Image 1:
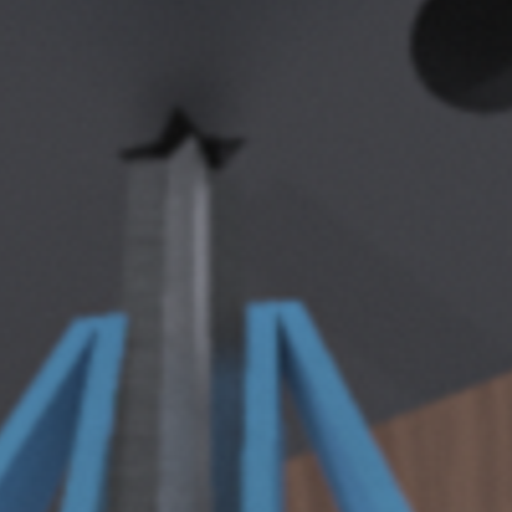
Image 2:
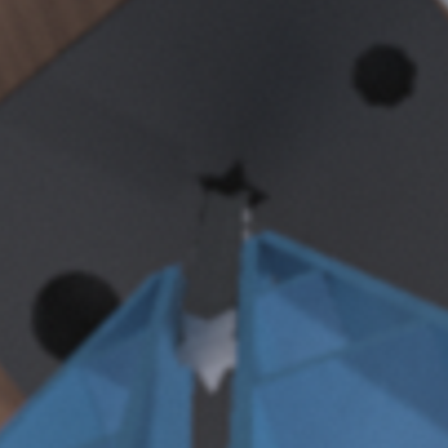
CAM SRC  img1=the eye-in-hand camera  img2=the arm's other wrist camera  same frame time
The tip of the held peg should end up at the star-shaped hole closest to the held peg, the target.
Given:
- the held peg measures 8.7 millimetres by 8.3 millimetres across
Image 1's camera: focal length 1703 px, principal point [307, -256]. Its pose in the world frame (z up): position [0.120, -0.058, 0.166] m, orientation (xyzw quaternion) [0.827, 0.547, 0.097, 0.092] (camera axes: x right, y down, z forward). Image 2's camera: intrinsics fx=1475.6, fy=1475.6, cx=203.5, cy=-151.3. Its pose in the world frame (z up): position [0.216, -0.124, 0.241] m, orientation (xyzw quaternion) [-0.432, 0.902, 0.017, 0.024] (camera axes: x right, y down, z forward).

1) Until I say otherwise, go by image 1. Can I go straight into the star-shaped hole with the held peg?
No. Twist the held peg 18° counterclockwise, as seen from its rear end. Move the held peg 1.2 mm farther from the camera. Then guide it straight in.
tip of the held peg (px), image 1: [181, 187]
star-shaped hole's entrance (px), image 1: [183, 165]
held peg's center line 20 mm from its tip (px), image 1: [179, 337]
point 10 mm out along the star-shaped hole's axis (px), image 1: [182, 231]
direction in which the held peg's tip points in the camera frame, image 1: [-0.07, -0.25, 0.97]
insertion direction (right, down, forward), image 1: [-0.06, -0.26, 0.96]
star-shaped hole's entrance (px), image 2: [229, 197]
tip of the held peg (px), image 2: [230, 216]
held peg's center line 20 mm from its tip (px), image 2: [223, 261]
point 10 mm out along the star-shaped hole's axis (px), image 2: [226, 216]
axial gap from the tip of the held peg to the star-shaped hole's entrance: 5.6 mm
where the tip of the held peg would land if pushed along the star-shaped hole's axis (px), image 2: [232, 206]
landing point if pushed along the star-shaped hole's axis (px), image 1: [182, 152]
